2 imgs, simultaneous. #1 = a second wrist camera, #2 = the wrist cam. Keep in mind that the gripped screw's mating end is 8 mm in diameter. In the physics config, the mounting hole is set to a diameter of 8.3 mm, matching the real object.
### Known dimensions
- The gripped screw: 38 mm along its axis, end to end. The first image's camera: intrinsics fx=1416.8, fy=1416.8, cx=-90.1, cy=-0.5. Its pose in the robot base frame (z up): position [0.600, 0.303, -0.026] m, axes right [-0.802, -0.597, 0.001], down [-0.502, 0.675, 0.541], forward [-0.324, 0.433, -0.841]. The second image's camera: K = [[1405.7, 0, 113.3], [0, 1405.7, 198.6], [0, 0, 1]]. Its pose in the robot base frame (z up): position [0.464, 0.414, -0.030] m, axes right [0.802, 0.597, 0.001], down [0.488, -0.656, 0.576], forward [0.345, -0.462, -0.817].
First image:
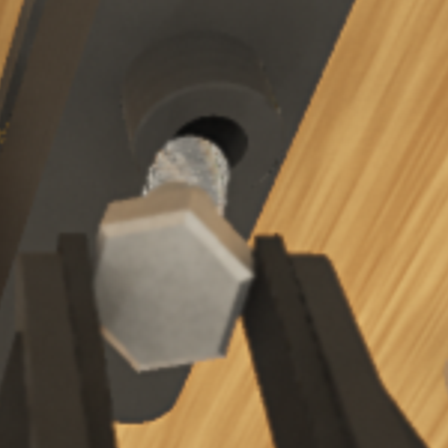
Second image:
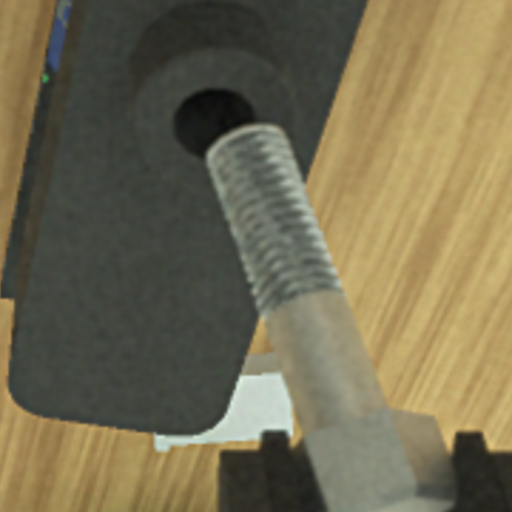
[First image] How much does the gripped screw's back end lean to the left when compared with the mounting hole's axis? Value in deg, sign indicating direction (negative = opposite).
+7

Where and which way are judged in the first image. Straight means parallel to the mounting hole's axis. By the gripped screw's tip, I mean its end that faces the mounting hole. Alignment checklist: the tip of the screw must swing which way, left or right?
left

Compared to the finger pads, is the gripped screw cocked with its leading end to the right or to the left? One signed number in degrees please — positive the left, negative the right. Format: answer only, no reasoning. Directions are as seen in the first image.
-15

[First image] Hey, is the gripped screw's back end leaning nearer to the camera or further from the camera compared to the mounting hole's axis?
Nearer

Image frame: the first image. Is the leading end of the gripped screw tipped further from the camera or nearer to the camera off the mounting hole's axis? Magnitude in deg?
27° further
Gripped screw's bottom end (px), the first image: x=190, y=171
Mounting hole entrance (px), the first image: x=209, y=146
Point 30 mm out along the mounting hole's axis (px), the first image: x=268, y=354
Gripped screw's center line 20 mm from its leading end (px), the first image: x=177, y=227
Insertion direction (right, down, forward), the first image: [0.00, -0.54, 0.84]
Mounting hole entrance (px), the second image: x=214, y=124
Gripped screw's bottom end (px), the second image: x=245, y=146
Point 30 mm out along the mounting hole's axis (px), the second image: x=236, y=322
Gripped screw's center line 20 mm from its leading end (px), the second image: x=312, y=330
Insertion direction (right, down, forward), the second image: [0.00, -0.58, 0.82]
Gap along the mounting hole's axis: 4.2 mm
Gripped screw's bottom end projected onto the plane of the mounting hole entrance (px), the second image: x=242, y=123
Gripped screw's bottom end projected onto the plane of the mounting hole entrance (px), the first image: x=184, y=146
